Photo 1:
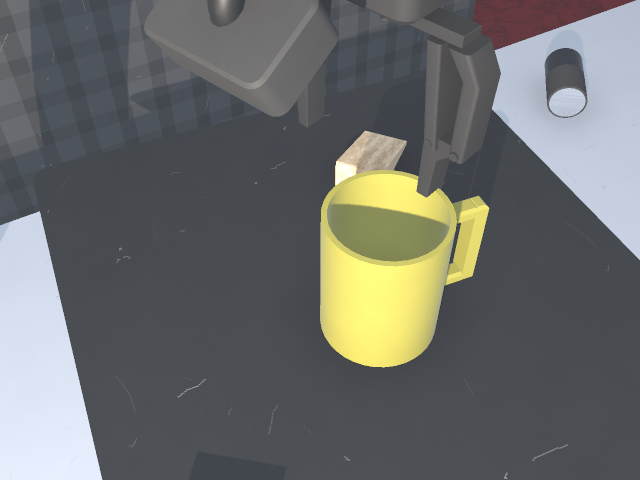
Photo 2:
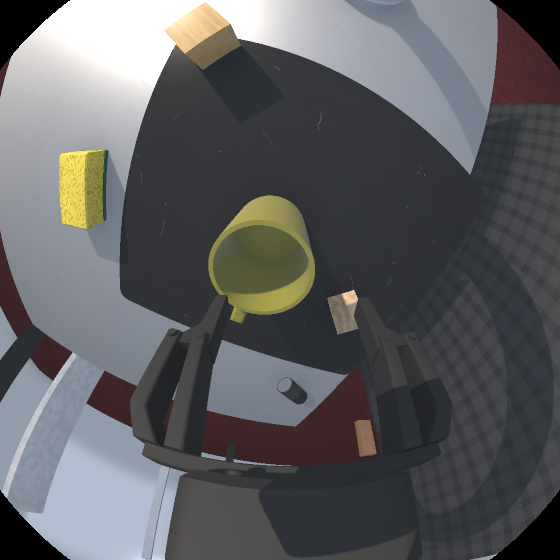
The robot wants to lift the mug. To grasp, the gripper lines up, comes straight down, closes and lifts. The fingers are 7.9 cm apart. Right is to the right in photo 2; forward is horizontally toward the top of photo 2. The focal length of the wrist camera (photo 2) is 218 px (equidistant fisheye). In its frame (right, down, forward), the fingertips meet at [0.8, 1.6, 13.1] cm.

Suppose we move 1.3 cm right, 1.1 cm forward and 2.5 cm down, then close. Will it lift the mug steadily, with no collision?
No.

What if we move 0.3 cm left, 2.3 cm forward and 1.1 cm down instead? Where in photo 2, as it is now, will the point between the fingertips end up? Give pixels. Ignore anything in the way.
[288, 264]

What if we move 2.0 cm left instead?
[260, 306]

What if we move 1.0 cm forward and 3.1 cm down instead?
[292, 268]

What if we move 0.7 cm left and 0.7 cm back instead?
[281, 315]

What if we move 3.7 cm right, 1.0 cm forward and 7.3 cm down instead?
[333, 246]

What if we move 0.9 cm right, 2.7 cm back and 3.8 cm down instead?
[301, 304]

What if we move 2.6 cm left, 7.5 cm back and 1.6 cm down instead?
[260, 360]

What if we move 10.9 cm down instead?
[290, 241]
